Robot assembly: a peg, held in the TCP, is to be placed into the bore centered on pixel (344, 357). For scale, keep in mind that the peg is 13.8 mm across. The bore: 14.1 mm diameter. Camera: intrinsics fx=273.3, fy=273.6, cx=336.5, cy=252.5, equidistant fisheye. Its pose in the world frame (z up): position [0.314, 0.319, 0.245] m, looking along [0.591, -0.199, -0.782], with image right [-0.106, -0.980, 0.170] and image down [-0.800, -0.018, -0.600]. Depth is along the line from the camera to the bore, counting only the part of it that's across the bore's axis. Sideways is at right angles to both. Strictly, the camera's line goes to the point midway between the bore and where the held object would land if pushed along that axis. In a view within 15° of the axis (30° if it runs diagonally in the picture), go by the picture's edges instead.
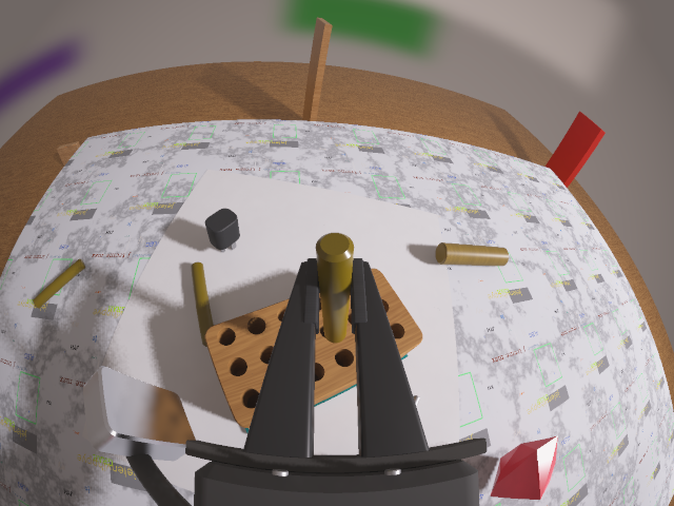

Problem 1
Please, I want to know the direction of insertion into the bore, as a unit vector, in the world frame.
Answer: [0.00, 0.00, -1.00]

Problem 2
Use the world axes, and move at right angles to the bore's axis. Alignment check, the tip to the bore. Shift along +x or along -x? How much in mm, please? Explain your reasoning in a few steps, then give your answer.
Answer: Move right ≈ 13.7 mm, along [-0.58, -0.81, 0.00]
Move to the far side ≈ -0.3 mm, along [0.81, -0.58, 0.00]
x: 13.7 × -0.58 + -0.3 × 0.81 = -8.2 mm
Answer: -x, 8.2 mm

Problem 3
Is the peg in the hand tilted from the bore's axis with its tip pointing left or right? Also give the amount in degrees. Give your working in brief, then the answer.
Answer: Tip at (335, 333)
50 mm back along its center line: (335, 296)
If it were straight, that would be at (352, 296)
The difference has a component of 15.3 px left
At about 2.12 px/mm, that's 15.3 / 2.12 = 7.2 mm
Its top leans asin(7.2 / 50) = 8° that way, so its tip points right
Answer: Right, 8°

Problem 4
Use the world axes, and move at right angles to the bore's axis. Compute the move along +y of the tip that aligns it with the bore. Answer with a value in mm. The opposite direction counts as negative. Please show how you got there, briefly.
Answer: Move right ≈ 13.7 mm, along [-0.58, -0.81, 0.00]
Move to the far side ≈ -0.3 mm, along [0.81, -0.58, 0.00]
y: 13.7 × -0.81 + -0.3 × -0.58 = -10.9 mm
Answer: -10.9

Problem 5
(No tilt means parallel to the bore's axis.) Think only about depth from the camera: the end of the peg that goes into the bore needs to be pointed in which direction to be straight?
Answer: Toward the camera

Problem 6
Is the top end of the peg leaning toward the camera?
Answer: Yes

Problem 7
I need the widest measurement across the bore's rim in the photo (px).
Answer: 19 px

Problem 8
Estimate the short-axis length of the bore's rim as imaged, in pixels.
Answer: 18 px

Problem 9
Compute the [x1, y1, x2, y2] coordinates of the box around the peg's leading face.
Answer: [327, 326, 343, 341]

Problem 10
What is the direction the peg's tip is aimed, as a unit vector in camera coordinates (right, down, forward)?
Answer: [0.00, 0.61, 0.79]

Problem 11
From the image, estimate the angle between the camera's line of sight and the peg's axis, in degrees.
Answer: 21°

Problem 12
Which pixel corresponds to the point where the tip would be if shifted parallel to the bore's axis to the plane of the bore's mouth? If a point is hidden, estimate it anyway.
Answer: (328, 348)

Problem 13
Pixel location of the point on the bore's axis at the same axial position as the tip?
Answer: (353, 345)

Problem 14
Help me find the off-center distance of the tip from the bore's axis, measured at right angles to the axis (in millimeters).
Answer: 13.7 mm
